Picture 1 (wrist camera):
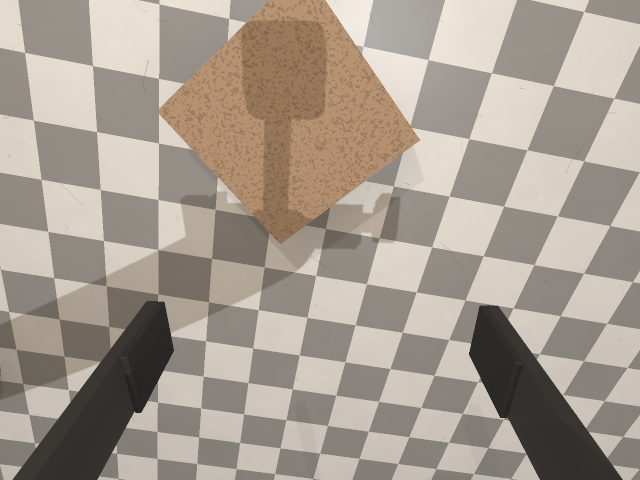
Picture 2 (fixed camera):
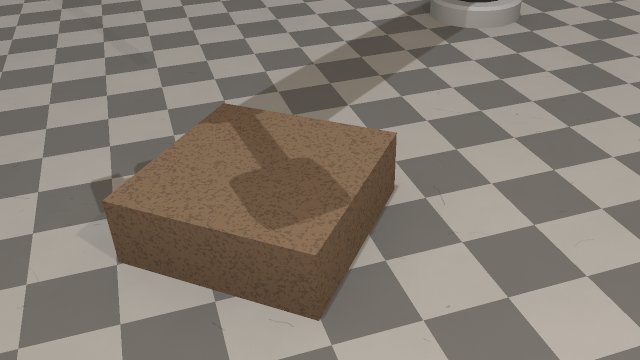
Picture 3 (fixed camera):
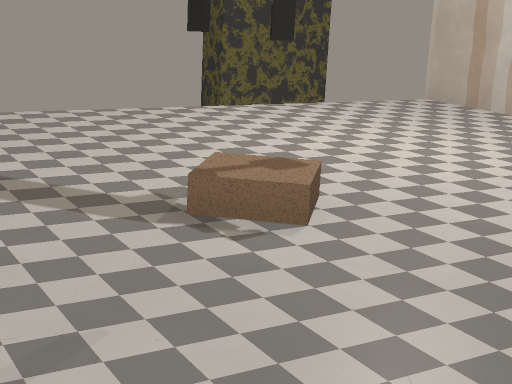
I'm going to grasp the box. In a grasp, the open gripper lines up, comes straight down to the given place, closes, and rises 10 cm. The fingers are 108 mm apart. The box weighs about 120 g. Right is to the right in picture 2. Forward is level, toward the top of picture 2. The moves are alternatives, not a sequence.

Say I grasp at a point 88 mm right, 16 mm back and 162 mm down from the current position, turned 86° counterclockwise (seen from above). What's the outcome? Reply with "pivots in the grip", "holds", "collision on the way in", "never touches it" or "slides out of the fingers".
slides out of the fingers

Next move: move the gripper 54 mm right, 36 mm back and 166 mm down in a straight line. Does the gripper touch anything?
Yes.

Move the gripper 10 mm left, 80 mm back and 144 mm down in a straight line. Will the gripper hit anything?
Yes.
